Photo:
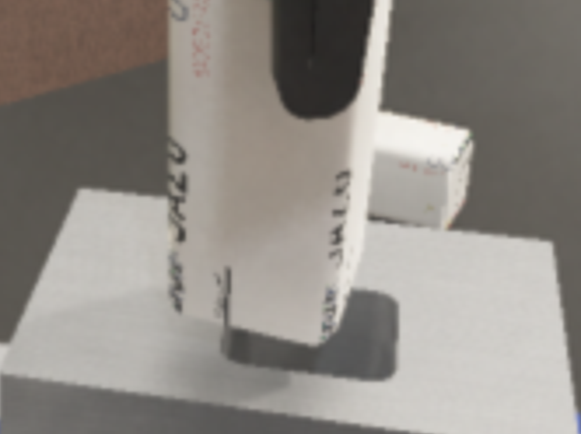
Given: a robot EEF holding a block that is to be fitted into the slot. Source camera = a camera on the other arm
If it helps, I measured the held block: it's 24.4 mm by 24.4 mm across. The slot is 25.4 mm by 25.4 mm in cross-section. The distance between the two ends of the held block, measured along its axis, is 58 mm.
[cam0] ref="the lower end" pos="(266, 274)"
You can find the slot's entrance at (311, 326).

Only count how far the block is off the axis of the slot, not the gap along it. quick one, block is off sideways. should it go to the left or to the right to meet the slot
to the right
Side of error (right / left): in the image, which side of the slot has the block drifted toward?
Left
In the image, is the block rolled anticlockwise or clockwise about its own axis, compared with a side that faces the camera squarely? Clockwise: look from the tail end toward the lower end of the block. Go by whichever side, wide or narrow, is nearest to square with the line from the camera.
clockwise
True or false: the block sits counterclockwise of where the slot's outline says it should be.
False.
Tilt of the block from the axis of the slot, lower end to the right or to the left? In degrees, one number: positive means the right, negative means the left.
+1
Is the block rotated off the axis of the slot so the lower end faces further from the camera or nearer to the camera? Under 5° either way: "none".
further
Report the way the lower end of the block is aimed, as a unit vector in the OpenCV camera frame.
[0.06, 0.77, 0.63]
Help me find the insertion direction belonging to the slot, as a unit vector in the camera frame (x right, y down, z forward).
[0.00, 0.90, 0.43]
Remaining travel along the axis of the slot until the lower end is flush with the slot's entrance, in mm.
8.9 mm
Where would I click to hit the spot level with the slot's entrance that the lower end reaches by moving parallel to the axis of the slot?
(262, 326)
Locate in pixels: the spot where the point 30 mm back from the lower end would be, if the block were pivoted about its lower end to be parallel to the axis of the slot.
(281, 89)
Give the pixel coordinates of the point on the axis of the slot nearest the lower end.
(316, 275)
